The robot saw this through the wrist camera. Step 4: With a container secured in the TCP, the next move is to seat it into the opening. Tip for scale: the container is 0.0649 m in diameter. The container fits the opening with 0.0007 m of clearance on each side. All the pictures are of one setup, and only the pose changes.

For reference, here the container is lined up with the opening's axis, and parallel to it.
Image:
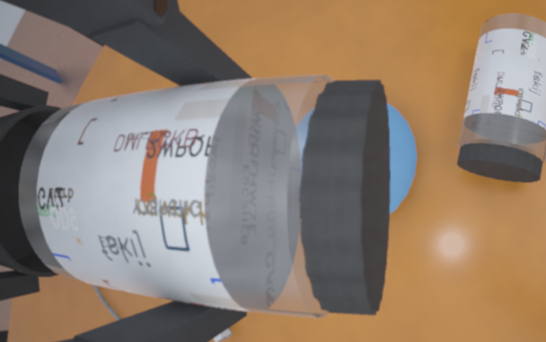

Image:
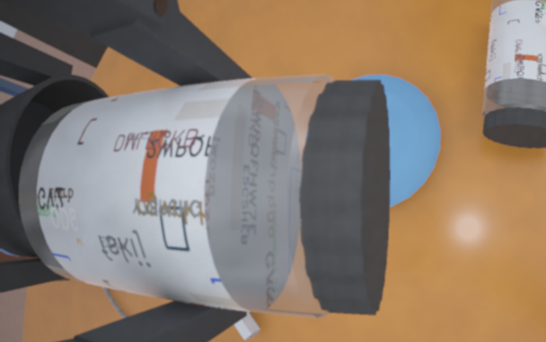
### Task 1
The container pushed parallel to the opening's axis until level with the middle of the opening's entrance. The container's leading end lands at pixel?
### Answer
(77, 192)

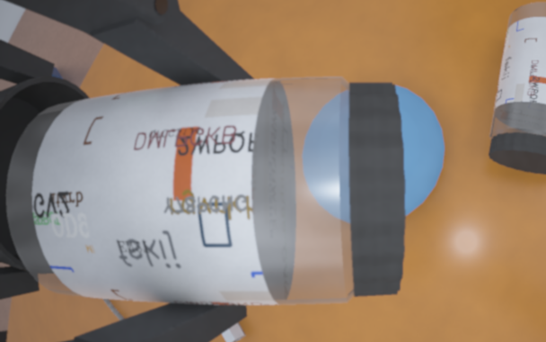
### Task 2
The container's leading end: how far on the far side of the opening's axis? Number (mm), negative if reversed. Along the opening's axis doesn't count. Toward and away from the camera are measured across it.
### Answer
+1.2
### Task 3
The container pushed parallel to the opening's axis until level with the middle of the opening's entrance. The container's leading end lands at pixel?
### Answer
(54, 198)

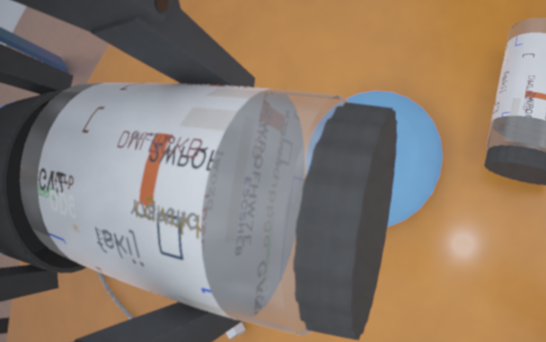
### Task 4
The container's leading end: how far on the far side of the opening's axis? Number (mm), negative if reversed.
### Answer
+0.6
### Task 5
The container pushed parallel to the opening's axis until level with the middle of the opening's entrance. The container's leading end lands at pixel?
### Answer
(74, 170)

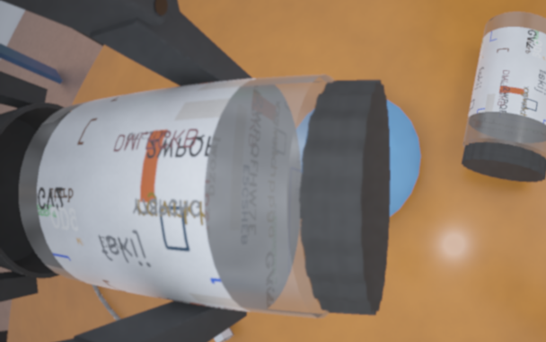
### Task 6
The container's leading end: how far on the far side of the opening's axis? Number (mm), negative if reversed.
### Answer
+2.9
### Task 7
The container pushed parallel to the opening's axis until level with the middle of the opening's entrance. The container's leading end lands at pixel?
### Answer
(53, 191)

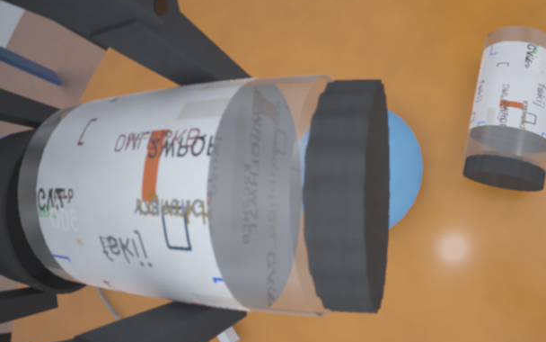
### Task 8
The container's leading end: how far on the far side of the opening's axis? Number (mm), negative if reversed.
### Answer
-7.1
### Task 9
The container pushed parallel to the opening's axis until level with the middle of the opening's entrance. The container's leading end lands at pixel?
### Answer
(55, 192)

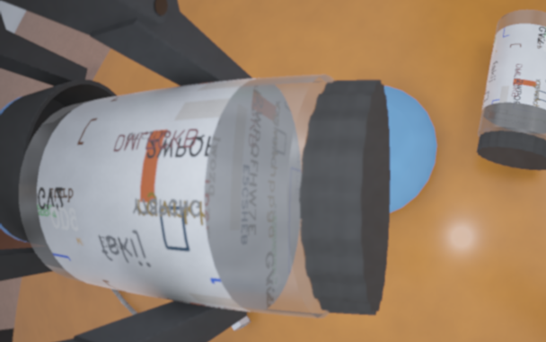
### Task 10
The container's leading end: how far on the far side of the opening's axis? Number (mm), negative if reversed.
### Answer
-11.1
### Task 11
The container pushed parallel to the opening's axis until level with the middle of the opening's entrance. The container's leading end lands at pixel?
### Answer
(69, 191)
